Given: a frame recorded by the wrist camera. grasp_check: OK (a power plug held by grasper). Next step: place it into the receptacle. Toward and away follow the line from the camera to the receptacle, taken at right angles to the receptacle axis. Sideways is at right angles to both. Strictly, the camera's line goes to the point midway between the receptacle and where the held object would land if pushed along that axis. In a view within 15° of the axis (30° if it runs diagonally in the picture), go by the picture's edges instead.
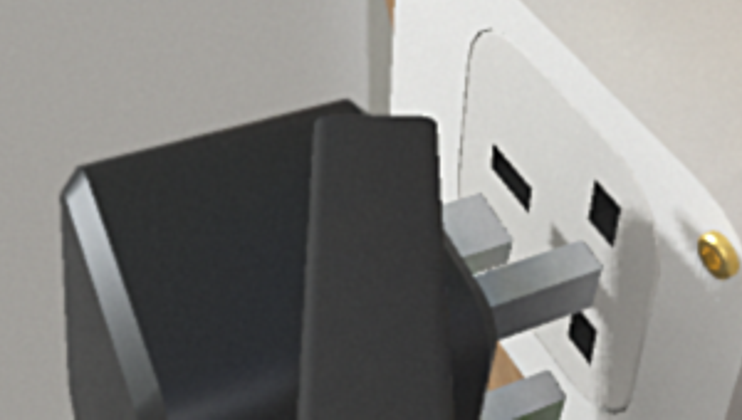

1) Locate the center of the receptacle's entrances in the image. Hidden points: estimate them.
x=545, y=219
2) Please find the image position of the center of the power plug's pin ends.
x=528, y=273
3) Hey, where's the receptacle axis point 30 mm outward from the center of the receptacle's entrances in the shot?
x=331, y=319
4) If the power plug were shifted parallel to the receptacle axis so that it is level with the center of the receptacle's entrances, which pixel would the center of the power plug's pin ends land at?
x=573, y=251
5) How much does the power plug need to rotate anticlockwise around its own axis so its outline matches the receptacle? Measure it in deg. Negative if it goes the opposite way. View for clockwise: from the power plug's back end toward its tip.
0
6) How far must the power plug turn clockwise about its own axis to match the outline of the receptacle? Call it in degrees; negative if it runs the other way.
0
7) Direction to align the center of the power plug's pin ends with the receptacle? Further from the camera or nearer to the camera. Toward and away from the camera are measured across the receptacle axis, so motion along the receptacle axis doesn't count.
Further
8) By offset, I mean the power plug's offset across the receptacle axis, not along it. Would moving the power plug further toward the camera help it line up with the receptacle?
No
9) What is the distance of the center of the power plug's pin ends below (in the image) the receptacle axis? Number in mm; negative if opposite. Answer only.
4.8
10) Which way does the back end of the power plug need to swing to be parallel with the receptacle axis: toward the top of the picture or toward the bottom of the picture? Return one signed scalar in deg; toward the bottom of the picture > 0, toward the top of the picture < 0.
6
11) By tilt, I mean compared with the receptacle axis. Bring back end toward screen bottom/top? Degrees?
Toward screen bottom, 6°
